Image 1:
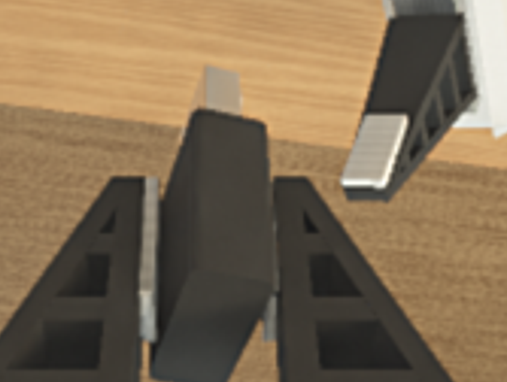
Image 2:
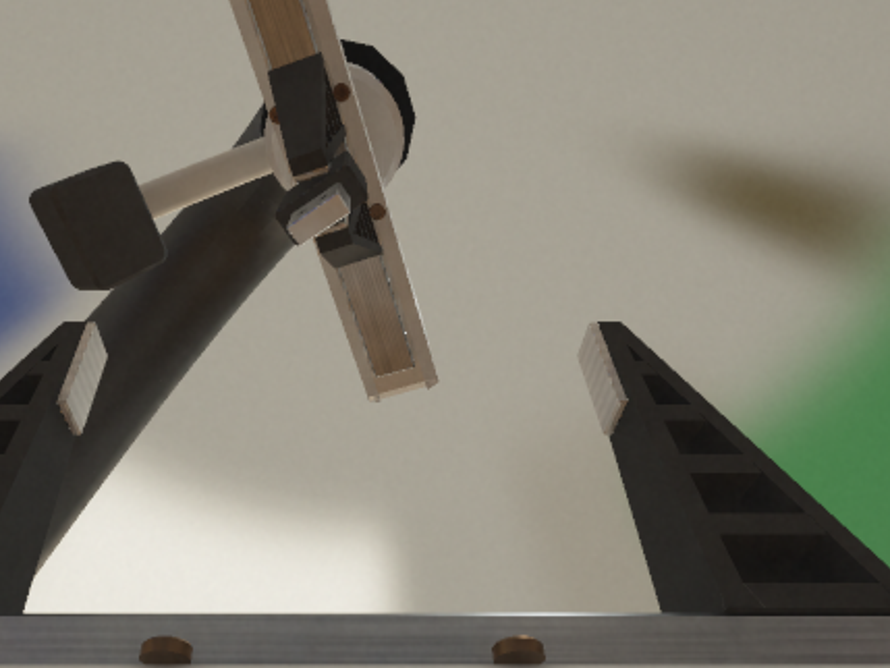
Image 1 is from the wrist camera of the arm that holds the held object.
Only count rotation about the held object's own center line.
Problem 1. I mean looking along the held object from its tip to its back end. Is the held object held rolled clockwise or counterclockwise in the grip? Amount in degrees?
counterclockwise, 16°
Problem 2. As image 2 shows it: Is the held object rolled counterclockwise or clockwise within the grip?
counterclockwise
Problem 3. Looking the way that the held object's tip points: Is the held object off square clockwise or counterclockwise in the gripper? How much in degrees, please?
clockwise, 16°
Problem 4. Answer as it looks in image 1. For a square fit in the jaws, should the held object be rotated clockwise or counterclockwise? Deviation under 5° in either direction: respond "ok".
counterclockwise
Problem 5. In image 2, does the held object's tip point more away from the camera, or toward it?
toward
